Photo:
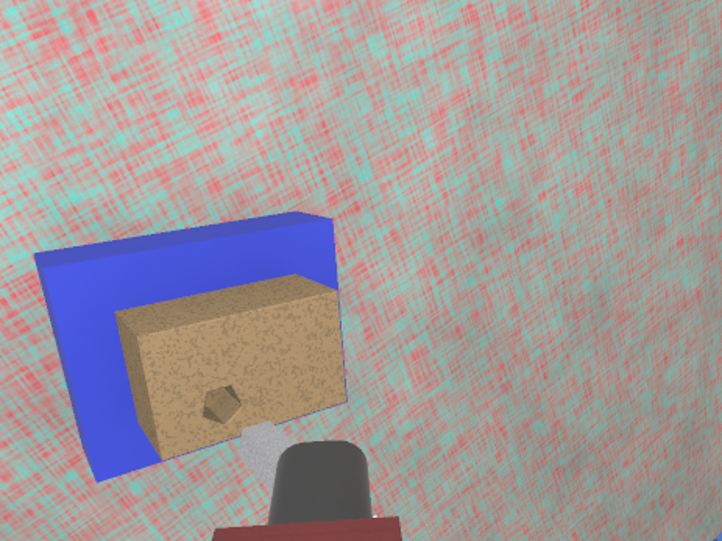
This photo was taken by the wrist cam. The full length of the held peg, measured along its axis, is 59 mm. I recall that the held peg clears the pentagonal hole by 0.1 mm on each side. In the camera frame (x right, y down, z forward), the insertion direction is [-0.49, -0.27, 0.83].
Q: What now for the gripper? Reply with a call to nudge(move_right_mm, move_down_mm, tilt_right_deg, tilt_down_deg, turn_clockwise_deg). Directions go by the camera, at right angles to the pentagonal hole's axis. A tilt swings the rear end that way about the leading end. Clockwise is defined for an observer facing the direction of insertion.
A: nudge(0.0, -0.1, -1, 0, 0)
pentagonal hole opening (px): (222, 405)
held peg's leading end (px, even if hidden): (257, 440)
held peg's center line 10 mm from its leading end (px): (271, 454)
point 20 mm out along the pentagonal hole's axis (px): (244, 428)
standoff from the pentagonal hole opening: 29.7 mm
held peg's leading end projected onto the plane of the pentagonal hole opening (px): (222, 405)
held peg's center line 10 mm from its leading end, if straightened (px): (270, 454)
